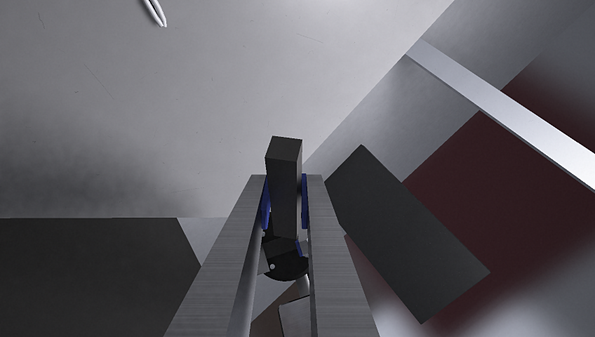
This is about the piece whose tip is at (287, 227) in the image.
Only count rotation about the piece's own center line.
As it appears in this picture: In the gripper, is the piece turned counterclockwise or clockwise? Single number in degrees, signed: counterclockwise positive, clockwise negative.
-10.5
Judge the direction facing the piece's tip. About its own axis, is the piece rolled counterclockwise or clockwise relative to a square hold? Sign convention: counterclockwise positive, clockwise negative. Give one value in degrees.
10.5
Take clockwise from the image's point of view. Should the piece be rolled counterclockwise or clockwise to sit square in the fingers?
Counterclockwise
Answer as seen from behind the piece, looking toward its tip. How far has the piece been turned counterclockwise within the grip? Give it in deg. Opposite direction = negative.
-10.5
